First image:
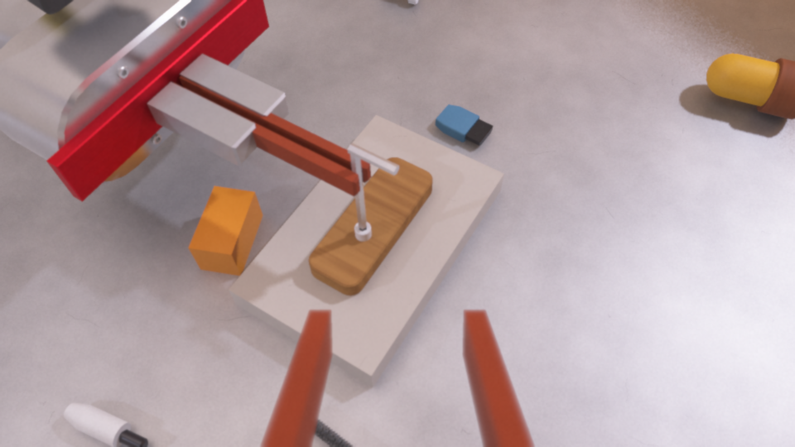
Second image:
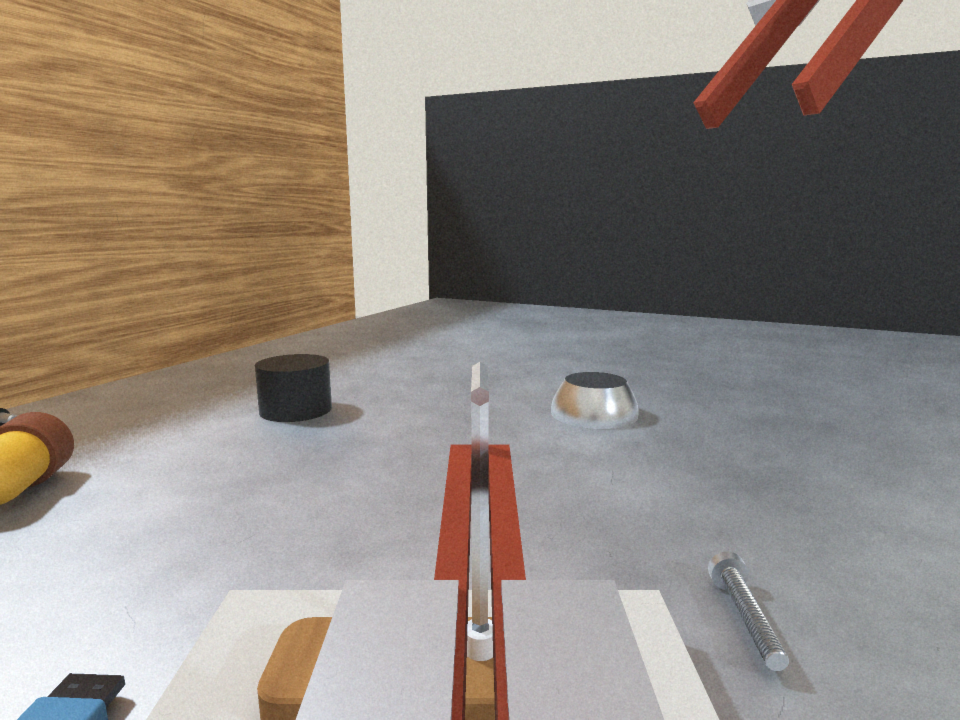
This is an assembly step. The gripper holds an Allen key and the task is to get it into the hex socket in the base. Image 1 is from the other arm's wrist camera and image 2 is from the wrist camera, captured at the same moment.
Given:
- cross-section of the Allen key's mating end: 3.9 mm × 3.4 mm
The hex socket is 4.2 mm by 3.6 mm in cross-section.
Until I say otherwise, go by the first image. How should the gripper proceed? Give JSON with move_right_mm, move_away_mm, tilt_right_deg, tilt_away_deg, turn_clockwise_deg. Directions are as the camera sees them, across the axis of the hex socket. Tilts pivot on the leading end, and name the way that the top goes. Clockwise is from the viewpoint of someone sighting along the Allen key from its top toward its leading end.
{"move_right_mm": -0.1, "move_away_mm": -0.1, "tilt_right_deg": 0, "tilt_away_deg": 0, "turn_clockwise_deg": 0}
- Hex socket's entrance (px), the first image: [362, 227]
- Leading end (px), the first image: [362, 225]
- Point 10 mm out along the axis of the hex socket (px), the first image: [361, 214]
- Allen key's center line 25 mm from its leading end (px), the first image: [359, 191]
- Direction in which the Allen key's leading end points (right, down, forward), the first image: [0.01, 0.54, 0.84]
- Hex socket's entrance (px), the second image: [480, 626]
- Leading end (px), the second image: [480, 620]
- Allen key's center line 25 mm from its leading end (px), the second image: [480, 515]
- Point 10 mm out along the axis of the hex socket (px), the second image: [480, 586]
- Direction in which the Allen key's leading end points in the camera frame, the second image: [0.00, 0.97, 0.24]
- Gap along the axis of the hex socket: 1.5 mm
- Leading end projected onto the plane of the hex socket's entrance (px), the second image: [480, 626]
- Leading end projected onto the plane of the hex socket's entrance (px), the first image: [362, 227]
